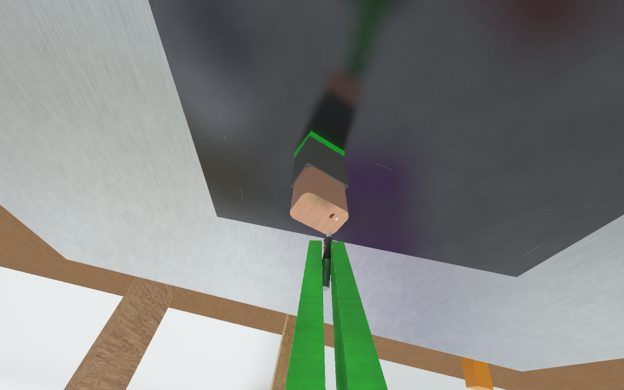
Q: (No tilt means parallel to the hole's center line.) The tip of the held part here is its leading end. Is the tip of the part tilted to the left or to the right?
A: The tip is tilted to the right.
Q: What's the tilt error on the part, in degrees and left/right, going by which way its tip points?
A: 6° right
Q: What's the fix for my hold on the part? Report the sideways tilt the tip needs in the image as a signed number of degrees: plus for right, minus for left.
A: -6°
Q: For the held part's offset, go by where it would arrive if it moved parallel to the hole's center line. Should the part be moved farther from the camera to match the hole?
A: No
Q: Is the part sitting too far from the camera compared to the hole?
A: Yes
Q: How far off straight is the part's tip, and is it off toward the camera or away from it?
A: 9°, toward the camera
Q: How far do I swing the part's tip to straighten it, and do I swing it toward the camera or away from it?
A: 9°, away from the camera
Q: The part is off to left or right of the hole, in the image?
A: Left
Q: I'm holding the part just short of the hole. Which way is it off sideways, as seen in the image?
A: Left.
